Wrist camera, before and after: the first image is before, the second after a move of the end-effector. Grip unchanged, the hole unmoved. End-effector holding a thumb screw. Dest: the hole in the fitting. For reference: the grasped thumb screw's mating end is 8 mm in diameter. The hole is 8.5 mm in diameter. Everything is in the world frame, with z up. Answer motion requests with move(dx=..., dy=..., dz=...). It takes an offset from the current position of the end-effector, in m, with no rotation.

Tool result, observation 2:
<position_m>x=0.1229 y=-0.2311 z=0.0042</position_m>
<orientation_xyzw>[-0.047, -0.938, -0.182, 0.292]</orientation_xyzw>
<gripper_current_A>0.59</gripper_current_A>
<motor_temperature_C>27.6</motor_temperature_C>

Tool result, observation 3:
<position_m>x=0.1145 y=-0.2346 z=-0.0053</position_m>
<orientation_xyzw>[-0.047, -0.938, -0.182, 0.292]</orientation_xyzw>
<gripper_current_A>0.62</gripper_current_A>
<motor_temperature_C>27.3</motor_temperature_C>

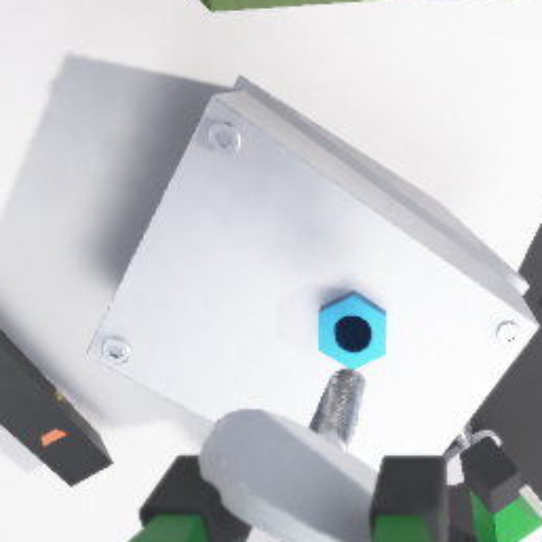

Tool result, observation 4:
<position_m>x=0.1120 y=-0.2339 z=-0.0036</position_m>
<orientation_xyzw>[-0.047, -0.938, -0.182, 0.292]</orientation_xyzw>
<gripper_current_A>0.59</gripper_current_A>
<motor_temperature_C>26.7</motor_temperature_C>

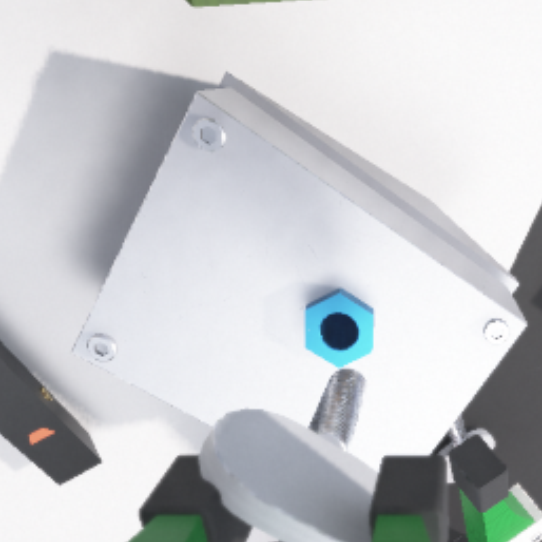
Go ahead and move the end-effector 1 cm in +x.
move(dx=0.0100, dy=0.0000, dz=0.0000)

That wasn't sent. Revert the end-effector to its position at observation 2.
move(dx=0.0109, dy=0.0028, dz=0.0078)
